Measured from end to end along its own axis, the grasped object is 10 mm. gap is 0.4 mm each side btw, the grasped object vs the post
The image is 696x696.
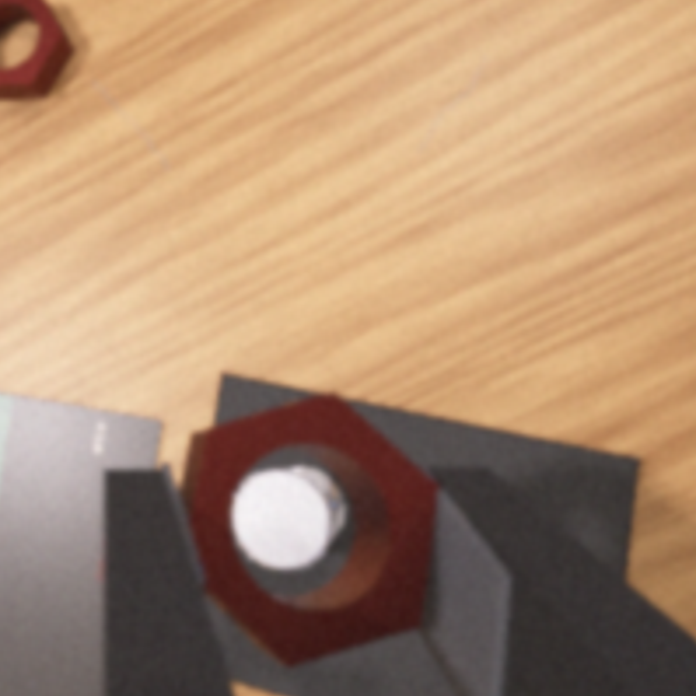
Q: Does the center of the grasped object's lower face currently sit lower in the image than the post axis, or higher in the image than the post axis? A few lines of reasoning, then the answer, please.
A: Leading end at (282, 520), post at (280, 519)
Gap along the axis ≈ 37.1 mm
Pushed straight on, it lands at (308, 506)
Its miss has a component of 13.0 px toward the top of the picture
Scale that way ≈ 8.7 px/mm
Offset = 13.0 / 8.7 = 1.5 mm
=> Higher
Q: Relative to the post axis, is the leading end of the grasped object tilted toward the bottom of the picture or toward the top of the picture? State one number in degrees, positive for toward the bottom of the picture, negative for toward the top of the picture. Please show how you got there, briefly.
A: Leading end at (282, 520)
10 mm back along its center line: (310, 525)
If it were straight, that would be at (272, 526)
The difference has a component of 1.1 px toward the top of the picture
At about 12.88 px/mm, that's 1.1 / 12.88 = 0.1 mm
Its back end leans asin(0.1 / 10) = 1° that way, so its leading end points toward the bottom of the picture
=> +1
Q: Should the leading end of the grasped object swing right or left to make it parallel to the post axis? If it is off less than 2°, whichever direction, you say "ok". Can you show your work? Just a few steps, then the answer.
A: Leading end at (282, 520)
10 mm back along its center line: (310, 525)
If it were straight, that would be at (272, 526)
The difference has a component of 37.5 px right
At about 12.63 px/mm, that's 37.5 / 12.63 = 3.0 mm
Its back end leans asin(3.0 / 10) = 17° that way, so its leading end points left
=> Right
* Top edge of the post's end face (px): (277, 470)
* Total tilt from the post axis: 17°
